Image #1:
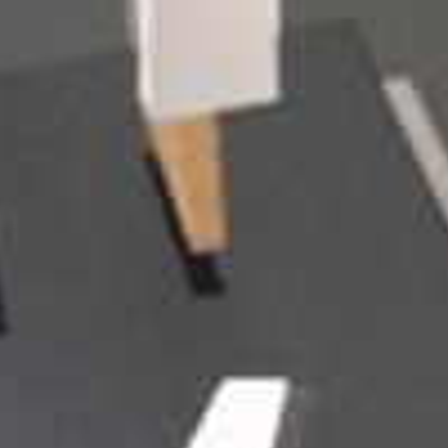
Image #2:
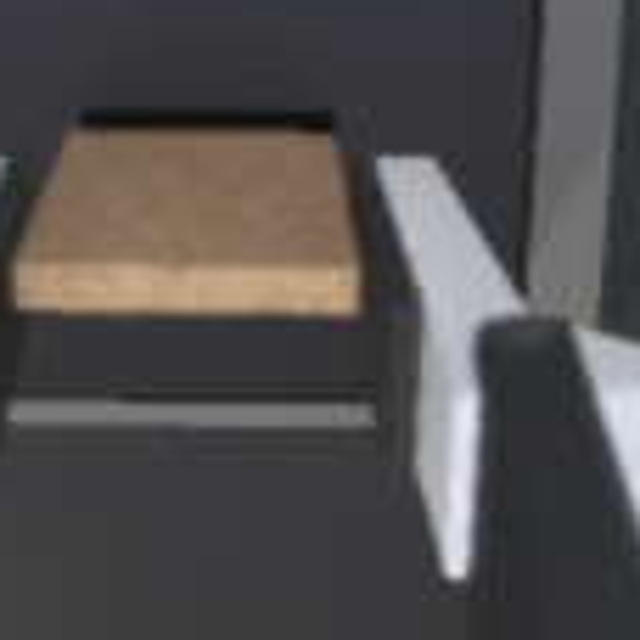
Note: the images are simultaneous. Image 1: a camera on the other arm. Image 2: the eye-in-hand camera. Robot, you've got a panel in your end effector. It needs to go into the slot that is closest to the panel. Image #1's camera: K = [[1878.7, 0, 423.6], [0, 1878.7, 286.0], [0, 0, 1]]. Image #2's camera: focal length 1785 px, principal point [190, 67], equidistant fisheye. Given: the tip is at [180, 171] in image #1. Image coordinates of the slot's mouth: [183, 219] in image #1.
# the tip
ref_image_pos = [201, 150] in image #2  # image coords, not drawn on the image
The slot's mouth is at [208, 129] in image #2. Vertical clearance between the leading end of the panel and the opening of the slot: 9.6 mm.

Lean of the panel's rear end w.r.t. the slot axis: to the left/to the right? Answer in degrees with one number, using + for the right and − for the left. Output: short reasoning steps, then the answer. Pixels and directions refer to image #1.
Tip at [180, 171]
10 mm back along its center line: [175, 115]
If it were straight, that would be at [178, 113]
The difference has a component of 3.4 px to the left
At about 7.92 px/mm, that's 3.4 / 7.92 = 0.4 mm
Its rear end leans asin(0.4 / 10) = 2° that way, so its tip points to the right
So: -2
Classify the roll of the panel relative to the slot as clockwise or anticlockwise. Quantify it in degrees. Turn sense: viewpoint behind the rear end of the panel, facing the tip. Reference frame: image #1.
Anticlockwise, 1°
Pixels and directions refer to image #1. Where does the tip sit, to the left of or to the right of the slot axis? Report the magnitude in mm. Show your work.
Tip at [180, 171], slot at [183, 219]
Gap along the axis ≈ 9.6 mm
Pushed straight in, it lands at [182, 224]
Its miss has a component of 1.5 px to the left
Scale that way ≈ 7.47 px/mm
Offset = 1.5 / 7.47 = 0.2 mm
So: Left, 0.2 mm
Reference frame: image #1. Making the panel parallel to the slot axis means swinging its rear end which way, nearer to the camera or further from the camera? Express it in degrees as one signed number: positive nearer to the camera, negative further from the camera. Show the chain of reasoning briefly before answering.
Tip at [180, 171]
10 mm back along its center line: [175, 115]
If it were straight, that would be at [178, 113]
The difference has a component of 2.2 px nearer to the camera
At about 5.14 px/mm, that's 2.2 / 5.14 = 0.4 mm
Its rear end leans asin(0.4 / 10) = 2° that way, so its tip points further from the camera
So: -2
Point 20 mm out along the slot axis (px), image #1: [180, 106]
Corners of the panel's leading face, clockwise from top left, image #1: [139, 102], [169, 96], [224, 245], [193, 252]
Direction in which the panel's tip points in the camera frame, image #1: [-0.03, 0.66, 0.75]
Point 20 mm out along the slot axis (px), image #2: [210, 181]
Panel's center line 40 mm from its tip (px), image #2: [189, 255]
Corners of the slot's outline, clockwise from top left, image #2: [81, 109], [335, 112], [334, 149], [81, 147]
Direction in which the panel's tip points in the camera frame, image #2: [0.03, -0.19, 0.98]
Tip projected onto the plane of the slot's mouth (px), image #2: [201, 126]
